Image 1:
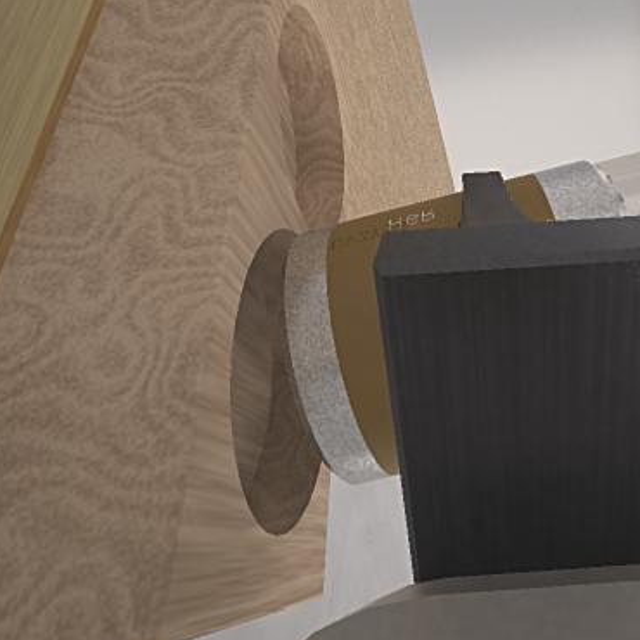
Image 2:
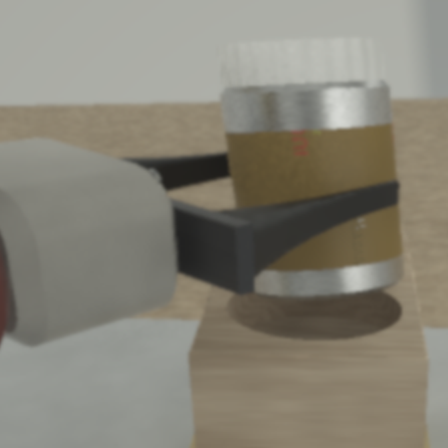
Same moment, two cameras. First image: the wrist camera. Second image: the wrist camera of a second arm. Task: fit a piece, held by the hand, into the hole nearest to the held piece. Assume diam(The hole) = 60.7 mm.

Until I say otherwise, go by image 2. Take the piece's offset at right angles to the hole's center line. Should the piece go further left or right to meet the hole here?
left
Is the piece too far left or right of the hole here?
right
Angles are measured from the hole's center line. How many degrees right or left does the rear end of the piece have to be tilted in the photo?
6° right.
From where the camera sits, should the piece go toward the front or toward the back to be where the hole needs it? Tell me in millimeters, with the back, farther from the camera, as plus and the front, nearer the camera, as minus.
-4.5 mm
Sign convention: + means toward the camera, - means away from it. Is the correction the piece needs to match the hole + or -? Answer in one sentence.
The correction is +.
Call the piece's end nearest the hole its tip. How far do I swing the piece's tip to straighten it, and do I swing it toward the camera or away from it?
9°, away from the camera
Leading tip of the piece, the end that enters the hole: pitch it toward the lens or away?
Away
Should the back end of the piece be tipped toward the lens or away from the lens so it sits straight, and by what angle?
Toward the lens, 9°
